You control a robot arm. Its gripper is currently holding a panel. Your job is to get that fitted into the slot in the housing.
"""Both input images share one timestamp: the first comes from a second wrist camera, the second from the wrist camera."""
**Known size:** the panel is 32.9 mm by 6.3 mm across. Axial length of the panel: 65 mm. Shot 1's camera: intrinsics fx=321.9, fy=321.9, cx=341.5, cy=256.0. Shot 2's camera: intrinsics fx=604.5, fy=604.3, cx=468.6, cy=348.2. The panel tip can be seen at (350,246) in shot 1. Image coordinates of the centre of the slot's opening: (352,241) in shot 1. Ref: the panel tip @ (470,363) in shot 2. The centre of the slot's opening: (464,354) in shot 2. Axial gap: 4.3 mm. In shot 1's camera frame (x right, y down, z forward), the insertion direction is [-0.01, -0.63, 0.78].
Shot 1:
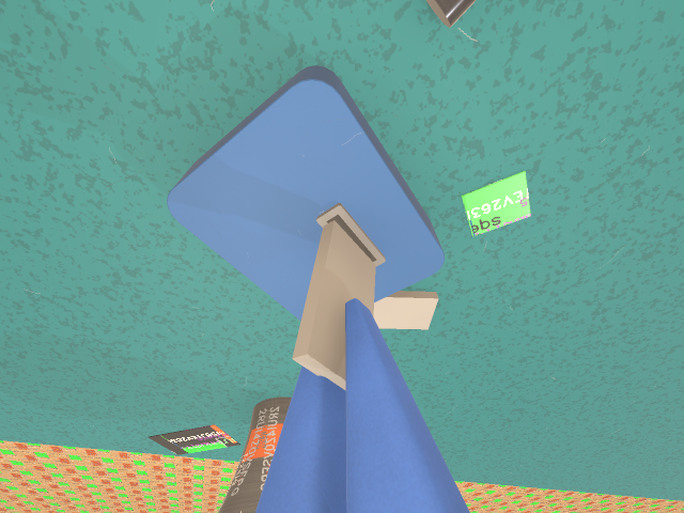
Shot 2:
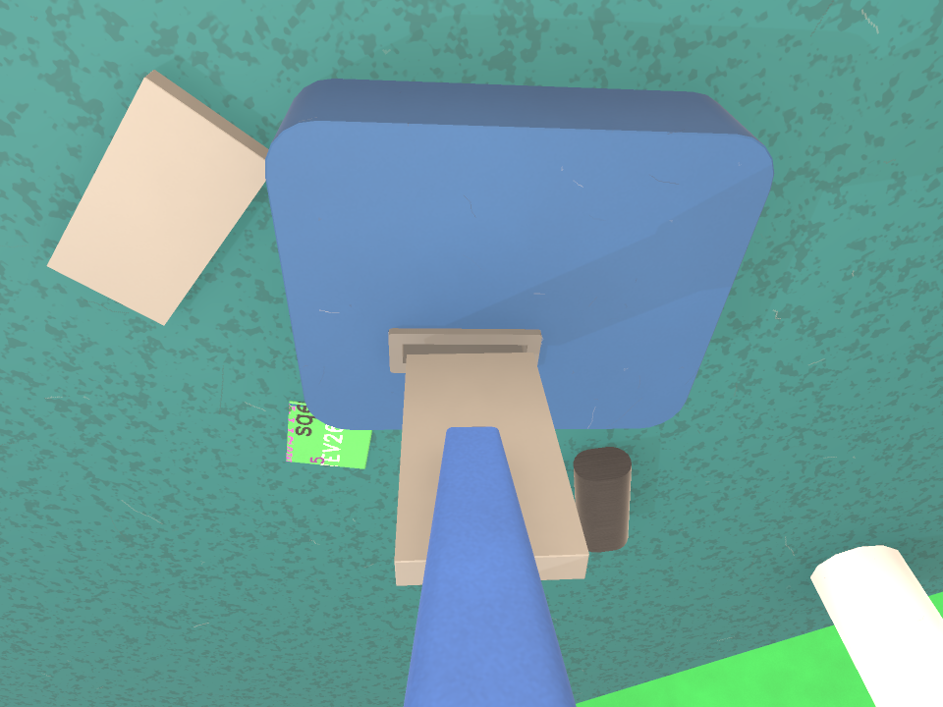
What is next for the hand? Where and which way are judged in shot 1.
Tilt the panel's back end 7 deg right and 5 deg to the near side, pivoting on its tip. Shift the panel 1.1 mm right and 0.7 mm to the far side. Then guide it straight in.

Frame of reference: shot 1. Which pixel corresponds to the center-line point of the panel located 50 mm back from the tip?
(338,339)

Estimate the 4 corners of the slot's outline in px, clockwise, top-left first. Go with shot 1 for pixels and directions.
(326,221), (338,214), (377,260), (365,266)

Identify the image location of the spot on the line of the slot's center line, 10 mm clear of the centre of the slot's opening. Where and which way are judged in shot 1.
(353,254)

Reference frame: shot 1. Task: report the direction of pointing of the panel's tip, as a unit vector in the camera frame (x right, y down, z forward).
[0.11, -0.69, 0.71]

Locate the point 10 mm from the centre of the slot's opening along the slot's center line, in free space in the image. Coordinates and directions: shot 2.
(466,379)

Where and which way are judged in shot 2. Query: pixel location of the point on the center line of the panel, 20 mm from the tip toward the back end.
(475,409)

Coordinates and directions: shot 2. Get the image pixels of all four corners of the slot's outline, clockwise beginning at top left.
(402,344), (527,344), (525,363), (402,363)

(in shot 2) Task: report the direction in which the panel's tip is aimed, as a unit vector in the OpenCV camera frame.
[-0.06, -0.52, 0.85]

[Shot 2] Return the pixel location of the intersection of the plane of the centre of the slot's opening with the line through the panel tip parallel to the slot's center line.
(469,352)

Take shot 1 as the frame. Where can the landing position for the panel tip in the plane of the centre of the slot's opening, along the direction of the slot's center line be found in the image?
(350,240)

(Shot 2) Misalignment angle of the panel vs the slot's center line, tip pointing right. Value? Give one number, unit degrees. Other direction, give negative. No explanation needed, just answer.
-1

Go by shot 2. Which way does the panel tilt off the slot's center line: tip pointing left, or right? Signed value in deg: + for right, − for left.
-1
